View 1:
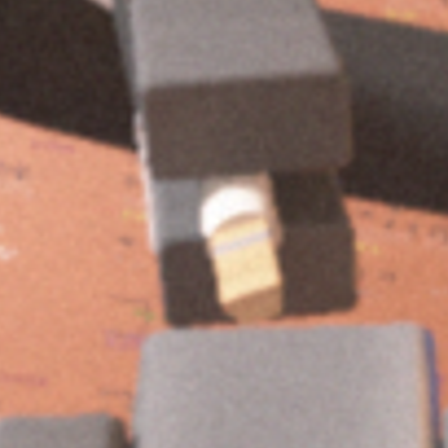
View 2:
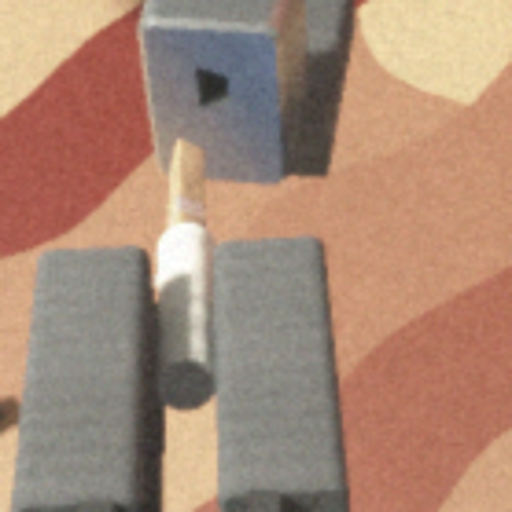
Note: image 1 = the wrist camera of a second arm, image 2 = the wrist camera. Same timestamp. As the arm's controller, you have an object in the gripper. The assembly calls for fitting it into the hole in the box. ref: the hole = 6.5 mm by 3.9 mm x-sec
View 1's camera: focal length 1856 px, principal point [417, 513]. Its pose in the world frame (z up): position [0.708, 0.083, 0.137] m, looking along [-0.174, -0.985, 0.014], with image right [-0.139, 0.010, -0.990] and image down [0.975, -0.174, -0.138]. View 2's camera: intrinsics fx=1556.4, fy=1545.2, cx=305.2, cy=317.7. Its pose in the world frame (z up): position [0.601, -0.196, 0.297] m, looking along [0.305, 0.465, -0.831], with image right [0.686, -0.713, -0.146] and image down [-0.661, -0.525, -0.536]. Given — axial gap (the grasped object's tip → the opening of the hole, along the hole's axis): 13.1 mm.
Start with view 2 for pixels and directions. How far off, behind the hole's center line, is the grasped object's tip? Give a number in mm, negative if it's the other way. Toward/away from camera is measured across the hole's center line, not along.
-0.2
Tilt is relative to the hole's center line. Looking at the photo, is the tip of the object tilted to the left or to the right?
To the left.
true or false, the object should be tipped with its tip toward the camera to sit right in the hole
true
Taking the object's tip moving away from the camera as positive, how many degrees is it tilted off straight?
9.9°
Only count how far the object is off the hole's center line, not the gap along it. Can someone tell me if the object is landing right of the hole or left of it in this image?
It's landing left of it.
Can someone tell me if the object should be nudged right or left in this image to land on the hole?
It should be nudged right.
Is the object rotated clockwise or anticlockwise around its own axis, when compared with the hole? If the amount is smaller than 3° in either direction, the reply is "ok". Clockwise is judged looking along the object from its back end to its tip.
clockwise
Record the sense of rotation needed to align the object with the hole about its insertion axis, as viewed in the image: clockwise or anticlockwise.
anticlockwise
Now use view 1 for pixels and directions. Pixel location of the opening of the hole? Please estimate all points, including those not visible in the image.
[257, 397]
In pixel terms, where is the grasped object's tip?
[257, 306]
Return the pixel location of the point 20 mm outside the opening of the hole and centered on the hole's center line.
[263, 270]
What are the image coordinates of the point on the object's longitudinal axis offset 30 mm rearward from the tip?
[234, 190]
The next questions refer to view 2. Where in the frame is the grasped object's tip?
[187, 161]
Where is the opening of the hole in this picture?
[213, 89]
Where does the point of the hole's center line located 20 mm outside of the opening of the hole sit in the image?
[182, 205]
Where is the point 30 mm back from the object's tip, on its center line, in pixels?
[187, 336]
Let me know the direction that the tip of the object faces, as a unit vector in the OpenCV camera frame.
[-0.06, -0.68, 0.73]
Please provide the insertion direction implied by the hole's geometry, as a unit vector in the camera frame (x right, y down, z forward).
[0.13, -0.76, 0.63]
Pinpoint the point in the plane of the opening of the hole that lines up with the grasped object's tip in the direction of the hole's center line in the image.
[207, 86]
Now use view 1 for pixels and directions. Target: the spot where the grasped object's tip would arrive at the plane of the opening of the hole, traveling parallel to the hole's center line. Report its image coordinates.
[252, 391]
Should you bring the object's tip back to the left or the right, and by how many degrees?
The left, 5.9°
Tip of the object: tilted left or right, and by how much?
Right by 5.9°
